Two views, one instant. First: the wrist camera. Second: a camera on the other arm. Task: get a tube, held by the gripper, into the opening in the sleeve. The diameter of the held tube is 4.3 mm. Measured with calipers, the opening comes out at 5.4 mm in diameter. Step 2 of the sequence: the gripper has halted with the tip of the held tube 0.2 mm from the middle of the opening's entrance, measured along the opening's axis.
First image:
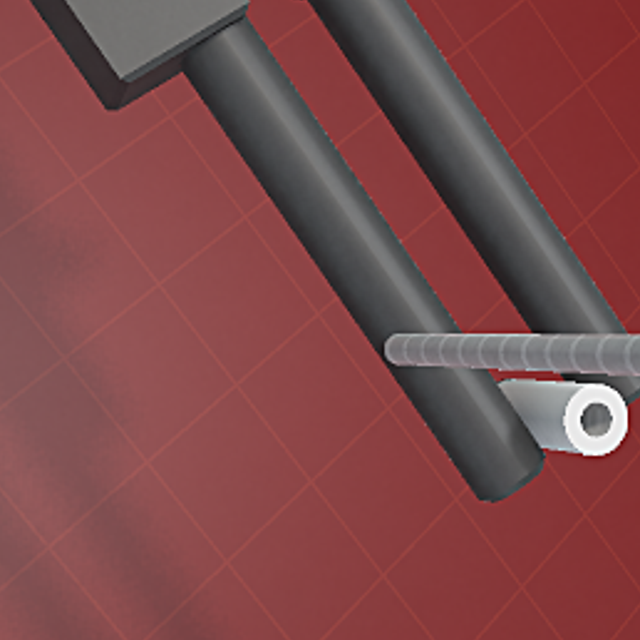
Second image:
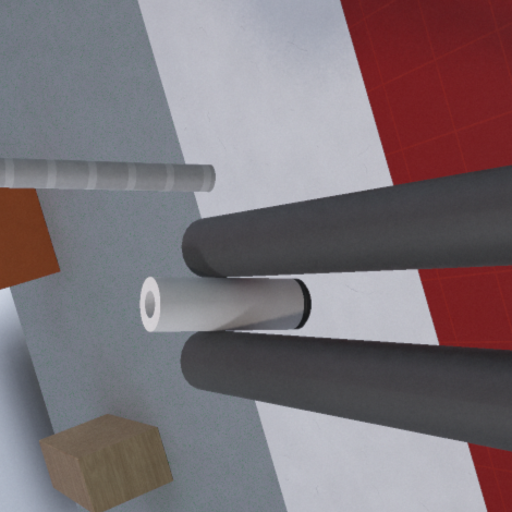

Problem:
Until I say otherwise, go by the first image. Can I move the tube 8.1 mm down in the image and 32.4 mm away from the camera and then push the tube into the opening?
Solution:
Yes. It's already straight, so go ahead.
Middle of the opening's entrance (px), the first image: (596, 419)
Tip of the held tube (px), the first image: (398, 349)
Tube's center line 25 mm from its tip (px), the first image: (470, 350)
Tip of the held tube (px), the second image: (209, 178)
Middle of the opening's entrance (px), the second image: (149, 304)
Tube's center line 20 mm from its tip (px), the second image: (89, 174)
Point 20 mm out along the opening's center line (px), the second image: (49, 304)
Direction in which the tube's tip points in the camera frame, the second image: [0.95, -0.02, 0.30]
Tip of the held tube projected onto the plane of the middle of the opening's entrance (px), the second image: (210, 178)
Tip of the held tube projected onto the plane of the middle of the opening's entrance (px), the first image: (398, 349)
